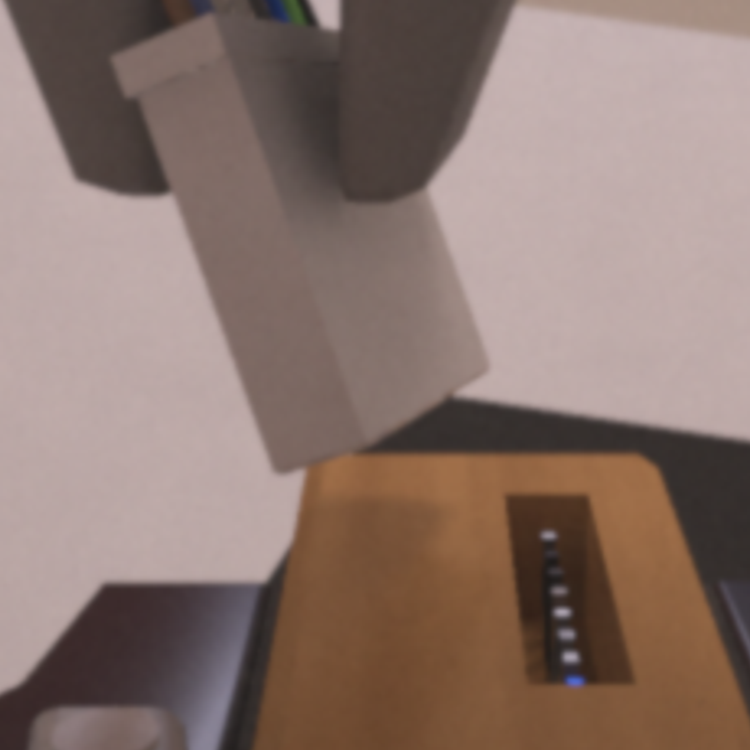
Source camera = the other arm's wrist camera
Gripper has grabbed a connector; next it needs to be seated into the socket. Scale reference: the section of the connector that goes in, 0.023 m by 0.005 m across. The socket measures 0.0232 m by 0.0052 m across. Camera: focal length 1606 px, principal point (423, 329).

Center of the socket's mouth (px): (561, 576)
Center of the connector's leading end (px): (396, 418)
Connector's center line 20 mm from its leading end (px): (270, 65)
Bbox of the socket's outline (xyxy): [503, 493, 636, 684]
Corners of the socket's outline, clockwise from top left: (503, 493), (588, 493), (636, 684), (527, 684)
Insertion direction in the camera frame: [0.00, 0.96, 0.30]
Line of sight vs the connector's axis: 86°
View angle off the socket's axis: 64°
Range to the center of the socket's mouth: 8.9 cm
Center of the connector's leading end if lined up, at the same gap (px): (565, 424)
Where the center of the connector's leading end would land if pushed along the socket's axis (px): (397, 569)
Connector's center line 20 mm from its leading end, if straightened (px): (394, 42)

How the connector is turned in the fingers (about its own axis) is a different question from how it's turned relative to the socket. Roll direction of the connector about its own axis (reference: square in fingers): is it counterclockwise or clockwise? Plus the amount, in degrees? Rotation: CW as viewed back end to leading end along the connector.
Clockwise, 9°

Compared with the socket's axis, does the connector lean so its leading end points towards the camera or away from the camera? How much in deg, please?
Towards, 15°

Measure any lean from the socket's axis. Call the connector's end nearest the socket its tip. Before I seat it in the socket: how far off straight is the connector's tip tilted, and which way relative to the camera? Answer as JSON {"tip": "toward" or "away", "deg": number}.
{"tip": "toward", "deg": 15}

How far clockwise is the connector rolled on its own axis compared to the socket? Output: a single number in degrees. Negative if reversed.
15

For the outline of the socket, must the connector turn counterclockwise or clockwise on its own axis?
Counterclockwise

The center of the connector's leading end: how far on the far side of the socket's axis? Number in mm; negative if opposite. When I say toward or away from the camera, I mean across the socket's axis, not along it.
0.6

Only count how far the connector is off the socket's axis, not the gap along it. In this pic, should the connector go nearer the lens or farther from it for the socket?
Nearer
